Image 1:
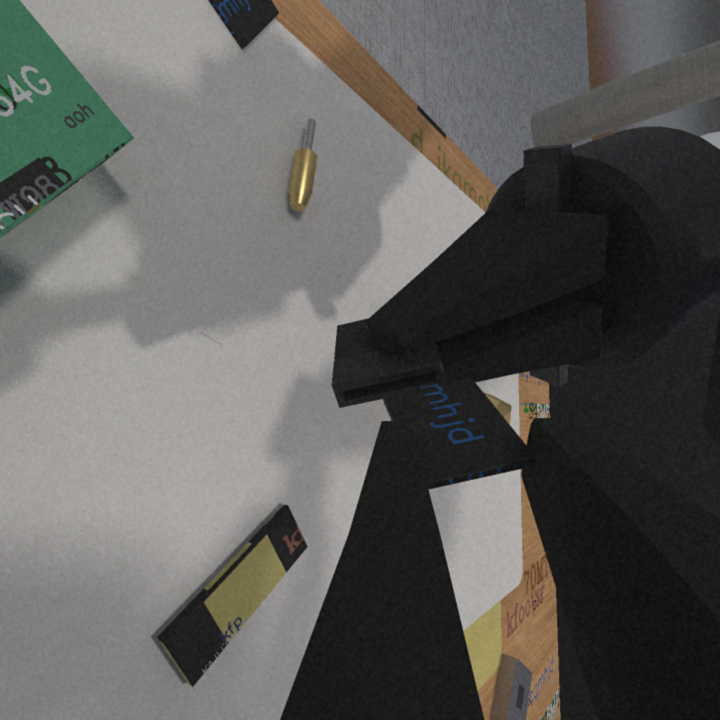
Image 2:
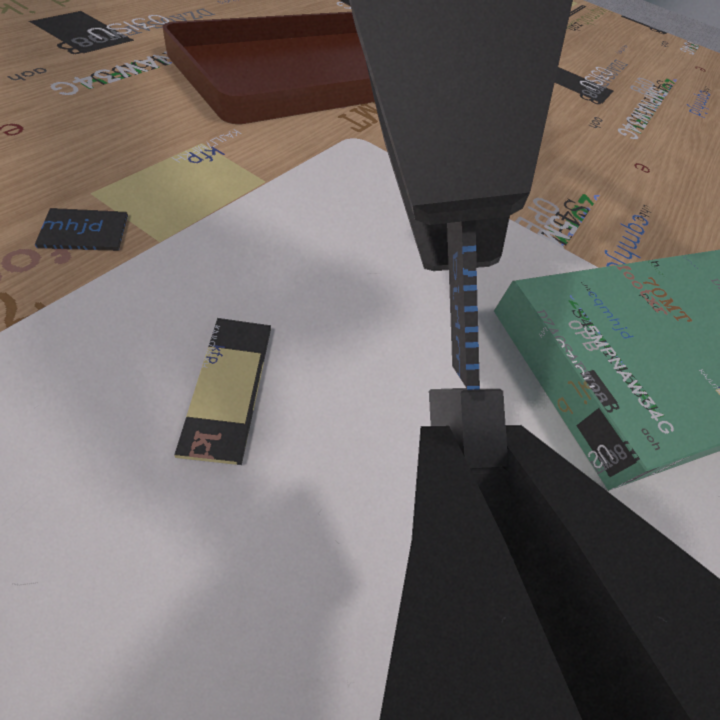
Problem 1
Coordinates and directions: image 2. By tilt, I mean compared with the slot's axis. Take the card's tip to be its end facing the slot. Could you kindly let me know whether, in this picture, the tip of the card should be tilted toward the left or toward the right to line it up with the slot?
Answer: The tip should be tilted toward the right.
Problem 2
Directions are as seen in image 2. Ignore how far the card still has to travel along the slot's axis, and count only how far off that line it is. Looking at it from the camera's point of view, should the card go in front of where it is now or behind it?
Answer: behind
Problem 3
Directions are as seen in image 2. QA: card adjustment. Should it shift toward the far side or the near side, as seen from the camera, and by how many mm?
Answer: Far side, 9.9 mm
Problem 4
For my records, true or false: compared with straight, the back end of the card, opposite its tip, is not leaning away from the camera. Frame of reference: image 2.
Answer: True
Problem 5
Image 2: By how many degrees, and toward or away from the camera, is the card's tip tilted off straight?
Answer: 11 degrees, away from the camera.
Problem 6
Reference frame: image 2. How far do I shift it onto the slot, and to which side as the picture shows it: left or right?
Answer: 0.9 mm to the left
